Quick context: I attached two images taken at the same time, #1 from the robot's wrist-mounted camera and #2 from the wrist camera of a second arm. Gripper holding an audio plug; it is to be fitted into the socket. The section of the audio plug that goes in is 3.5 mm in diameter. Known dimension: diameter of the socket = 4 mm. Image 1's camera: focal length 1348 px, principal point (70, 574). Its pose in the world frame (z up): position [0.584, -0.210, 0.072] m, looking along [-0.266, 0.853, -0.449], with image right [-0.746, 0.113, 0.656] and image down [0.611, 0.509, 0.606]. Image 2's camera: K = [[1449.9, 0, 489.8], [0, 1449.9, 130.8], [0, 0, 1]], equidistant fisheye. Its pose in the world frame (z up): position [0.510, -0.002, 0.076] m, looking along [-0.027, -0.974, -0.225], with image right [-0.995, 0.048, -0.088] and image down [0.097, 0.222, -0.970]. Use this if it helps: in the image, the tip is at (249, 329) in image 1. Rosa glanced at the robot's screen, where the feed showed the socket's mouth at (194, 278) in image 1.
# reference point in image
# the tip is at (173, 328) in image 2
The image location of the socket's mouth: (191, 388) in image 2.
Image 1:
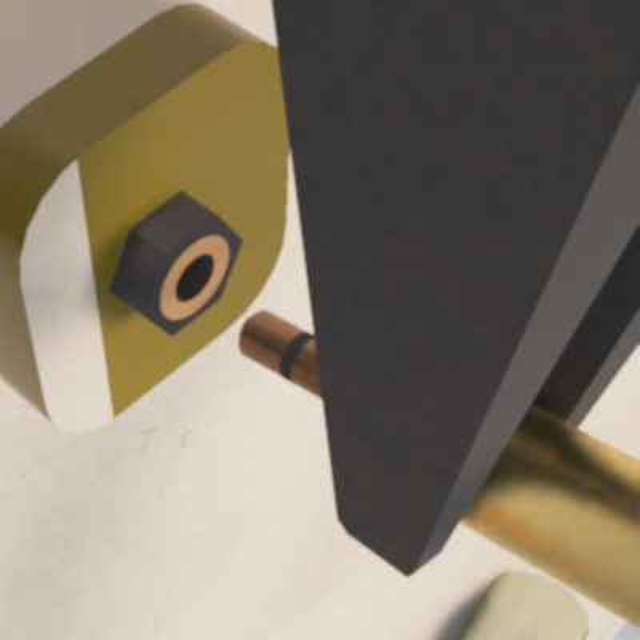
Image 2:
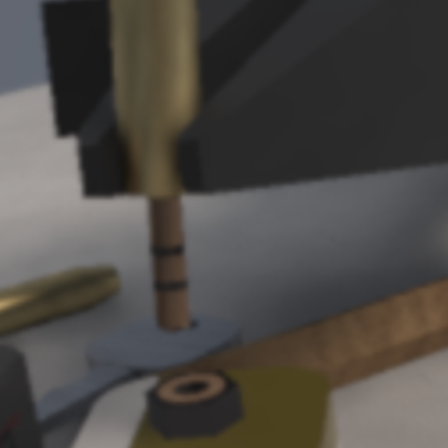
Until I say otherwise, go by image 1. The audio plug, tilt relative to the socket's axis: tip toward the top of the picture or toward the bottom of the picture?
Down
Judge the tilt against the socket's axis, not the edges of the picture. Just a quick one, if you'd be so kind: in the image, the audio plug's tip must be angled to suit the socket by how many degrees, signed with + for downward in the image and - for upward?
-6°
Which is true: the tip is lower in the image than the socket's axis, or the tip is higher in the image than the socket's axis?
Lower
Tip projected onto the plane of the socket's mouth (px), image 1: (185, 282)
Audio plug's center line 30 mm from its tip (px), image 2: (154, 28)
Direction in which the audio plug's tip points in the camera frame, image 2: [0.03, 0.99, 0.11]
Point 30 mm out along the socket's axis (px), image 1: (531, 523)
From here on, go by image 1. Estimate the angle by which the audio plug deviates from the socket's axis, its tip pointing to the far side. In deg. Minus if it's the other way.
+4
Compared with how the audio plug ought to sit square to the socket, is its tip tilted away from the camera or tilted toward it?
Away from the camera
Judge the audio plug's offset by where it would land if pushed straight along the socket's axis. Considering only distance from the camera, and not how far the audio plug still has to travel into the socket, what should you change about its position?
Move it farther from the camera
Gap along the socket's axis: 6.4 mm
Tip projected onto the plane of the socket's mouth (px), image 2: (183, 388)
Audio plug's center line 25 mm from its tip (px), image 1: (564, 502)
